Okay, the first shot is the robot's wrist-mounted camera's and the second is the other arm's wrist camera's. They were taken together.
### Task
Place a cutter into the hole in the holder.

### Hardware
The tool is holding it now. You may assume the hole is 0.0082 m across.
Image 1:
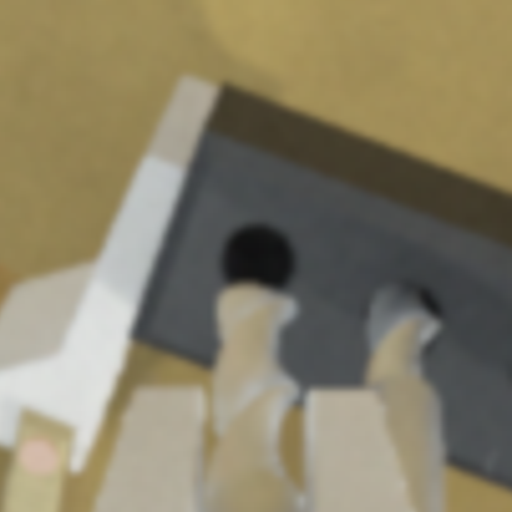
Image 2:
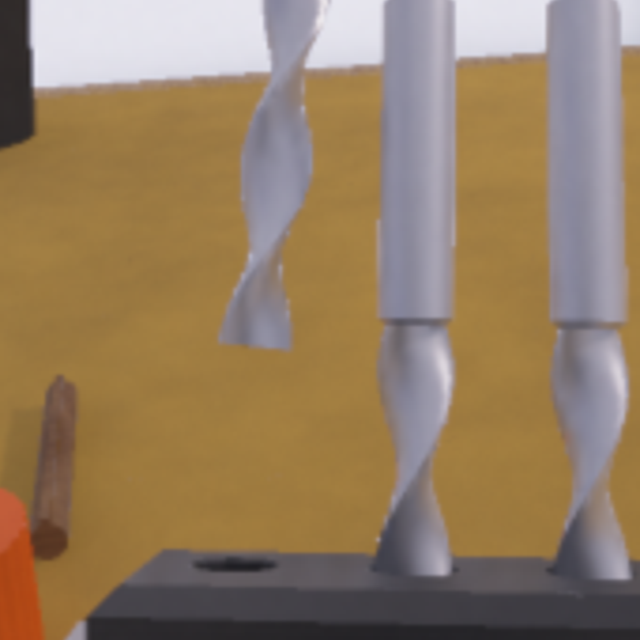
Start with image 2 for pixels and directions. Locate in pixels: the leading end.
[255, 346]
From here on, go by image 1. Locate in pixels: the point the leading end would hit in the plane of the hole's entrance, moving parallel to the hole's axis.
[274, 235]
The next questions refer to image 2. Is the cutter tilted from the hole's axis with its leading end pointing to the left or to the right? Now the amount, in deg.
Left, 5°
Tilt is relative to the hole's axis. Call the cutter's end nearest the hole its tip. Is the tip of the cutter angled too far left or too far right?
Too far left
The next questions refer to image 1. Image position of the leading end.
[257, 305]
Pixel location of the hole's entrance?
[257, 262]
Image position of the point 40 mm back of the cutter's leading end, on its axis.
[254, 505]
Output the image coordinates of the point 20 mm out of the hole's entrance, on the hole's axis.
[239, 333]
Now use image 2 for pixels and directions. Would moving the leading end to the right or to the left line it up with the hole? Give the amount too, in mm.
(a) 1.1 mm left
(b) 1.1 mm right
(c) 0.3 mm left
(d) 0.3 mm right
a
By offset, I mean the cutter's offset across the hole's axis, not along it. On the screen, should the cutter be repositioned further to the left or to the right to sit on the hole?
It should be repositioned further to the left.
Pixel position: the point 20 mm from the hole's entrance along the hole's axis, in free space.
[243, 350]
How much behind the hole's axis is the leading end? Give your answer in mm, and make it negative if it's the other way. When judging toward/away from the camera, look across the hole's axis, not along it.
3.3
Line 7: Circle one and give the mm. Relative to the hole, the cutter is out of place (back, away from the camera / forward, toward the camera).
Back, away from the camera, 3.3 mm
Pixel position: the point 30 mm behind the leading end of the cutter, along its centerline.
[288, 60]
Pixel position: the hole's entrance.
[235, 564]
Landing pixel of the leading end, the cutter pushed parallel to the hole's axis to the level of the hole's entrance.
[247, 559]
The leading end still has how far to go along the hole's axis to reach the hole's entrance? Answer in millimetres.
20.4 mm
